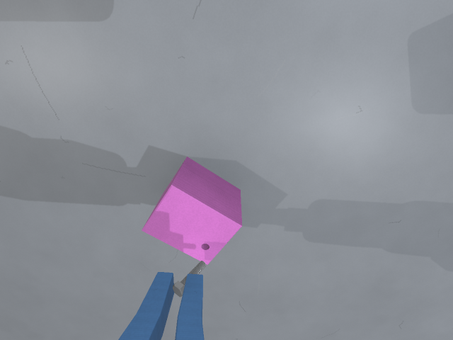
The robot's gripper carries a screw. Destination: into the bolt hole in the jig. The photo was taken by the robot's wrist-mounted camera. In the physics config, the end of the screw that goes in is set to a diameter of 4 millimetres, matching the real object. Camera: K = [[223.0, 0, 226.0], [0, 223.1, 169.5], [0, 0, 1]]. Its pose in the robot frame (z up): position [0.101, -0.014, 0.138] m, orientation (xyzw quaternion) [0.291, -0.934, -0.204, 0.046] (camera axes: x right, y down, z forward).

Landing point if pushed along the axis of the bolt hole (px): x=205, y=248
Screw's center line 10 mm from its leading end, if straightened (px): x=200, y=280
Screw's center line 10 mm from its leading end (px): x=190, y=277
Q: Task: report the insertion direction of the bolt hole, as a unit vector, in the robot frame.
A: [0.00, 0.00, -1.00]
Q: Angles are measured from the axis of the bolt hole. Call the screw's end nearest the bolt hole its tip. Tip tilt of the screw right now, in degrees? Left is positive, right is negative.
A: -31.4°
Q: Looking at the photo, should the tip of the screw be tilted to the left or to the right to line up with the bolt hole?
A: To the left.
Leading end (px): x=203, y=263
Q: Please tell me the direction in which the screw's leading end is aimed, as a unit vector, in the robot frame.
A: [-0.43, -0.31, -0.85]
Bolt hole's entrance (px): x=205, y=246
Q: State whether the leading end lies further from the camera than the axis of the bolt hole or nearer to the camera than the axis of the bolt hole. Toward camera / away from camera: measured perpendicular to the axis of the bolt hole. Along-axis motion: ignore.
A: Further
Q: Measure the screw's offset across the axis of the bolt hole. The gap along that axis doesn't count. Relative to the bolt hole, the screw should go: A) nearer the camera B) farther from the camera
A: A
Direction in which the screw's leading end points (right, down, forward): [0.56, -0.35, 0.75]
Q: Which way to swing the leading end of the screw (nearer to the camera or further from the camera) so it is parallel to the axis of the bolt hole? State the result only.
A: Further
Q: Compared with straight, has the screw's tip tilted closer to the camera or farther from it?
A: Closer to the camera.
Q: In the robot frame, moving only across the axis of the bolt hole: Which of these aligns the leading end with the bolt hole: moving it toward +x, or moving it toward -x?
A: +x
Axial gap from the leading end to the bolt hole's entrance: 10.6 mm
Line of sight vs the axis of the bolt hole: 43.6°
